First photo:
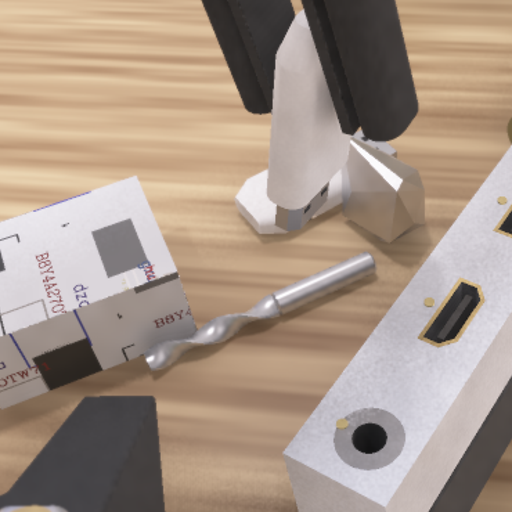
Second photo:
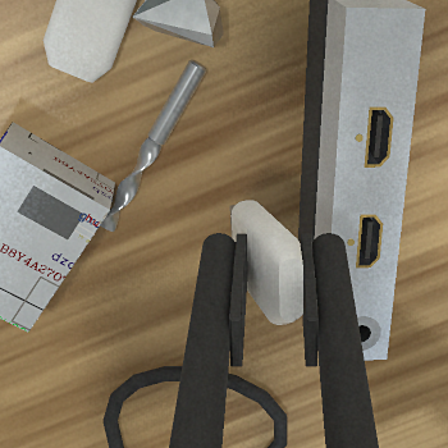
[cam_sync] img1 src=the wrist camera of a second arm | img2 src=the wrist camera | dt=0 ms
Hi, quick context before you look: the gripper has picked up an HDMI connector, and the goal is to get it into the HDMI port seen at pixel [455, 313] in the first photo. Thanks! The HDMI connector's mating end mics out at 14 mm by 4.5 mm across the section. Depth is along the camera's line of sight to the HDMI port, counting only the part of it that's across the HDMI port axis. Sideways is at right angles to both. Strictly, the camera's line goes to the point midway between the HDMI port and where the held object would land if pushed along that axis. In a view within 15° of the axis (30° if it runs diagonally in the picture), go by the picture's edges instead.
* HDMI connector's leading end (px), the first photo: [304, 210]
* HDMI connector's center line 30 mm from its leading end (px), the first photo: [318, 86]
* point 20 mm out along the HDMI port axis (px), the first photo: [455, 238]
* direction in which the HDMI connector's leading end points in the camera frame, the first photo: [-0.14, 0.65, 0.75]
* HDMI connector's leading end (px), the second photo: [239, 229]
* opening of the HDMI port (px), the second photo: [369, 241]
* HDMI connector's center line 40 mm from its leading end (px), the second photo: [283, 281]
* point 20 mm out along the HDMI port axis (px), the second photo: [388, 273]
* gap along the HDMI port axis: 4 mm
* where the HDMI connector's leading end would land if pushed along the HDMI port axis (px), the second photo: [237, 224]
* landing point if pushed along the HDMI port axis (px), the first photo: [306, 224]

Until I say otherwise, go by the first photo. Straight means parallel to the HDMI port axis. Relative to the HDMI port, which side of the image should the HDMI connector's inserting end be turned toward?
Right

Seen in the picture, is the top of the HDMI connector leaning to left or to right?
right

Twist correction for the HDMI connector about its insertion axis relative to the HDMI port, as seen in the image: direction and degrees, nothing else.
clockwise 2°

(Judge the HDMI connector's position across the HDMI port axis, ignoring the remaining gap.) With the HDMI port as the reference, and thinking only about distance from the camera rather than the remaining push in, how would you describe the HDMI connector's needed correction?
Closer to the camera

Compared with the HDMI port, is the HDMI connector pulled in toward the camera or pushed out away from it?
Pushed out

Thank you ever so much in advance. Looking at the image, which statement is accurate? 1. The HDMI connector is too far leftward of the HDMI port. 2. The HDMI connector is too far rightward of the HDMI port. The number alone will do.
1

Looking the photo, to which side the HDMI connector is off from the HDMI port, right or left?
Left

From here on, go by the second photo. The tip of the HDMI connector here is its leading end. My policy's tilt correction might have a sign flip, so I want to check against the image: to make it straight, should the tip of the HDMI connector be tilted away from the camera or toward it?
The tip should be tilted toward the camera.

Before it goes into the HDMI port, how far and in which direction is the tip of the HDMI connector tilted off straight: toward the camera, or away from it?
3° away from the camera
